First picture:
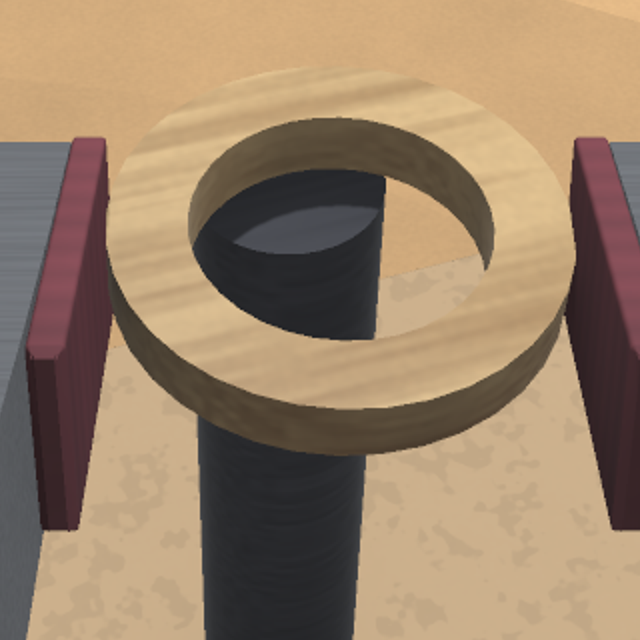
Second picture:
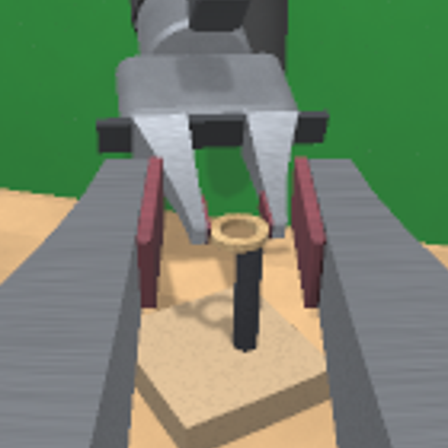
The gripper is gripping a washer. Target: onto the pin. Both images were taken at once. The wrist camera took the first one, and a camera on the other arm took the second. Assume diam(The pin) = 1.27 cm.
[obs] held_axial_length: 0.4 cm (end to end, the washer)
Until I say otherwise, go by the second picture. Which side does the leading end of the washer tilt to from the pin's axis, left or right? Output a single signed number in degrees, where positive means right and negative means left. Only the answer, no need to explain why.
1
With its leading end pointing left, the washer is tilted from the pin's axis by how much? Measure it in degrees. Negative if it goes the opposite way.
-1
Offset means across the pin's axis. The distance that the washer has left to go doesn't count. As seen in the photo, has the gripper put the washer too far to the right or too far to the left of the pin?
It has put it too far to the left.
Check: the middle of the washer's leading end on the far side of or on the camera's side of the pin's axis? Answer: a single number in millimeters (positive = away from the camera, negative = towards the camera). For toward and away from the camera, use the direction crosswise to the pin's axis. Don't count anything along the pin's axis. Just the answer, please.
8
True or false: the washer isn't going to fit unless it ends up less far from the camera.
True
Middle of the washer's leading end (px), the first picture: (337, 273)
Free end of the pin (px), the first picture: (287, 181)
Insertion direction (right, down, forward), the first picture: [-0.02, 0.69, 0.72]
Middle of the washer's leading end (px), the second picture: (238, 236)
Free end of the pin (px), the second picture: (249, 249)
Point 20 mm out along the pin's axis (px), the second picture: (251, 211)
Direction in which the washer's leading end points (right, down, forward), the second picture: [0.01, 0.88, 0.47]
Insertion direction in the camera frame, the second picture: [-0.01, 0.88, 0.47]
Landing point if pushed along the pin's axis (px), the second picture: (238, 239)
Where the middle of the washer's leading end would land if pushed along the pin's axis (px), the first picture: (336, 290)
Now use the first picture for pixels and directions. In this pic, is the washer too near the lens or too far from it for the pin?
Too near
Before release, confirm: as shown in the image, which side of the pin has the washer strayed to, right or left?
Right
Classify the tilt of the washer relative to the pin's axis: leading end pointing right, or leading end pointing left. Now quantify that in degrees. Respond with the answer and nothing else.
Left, 1°
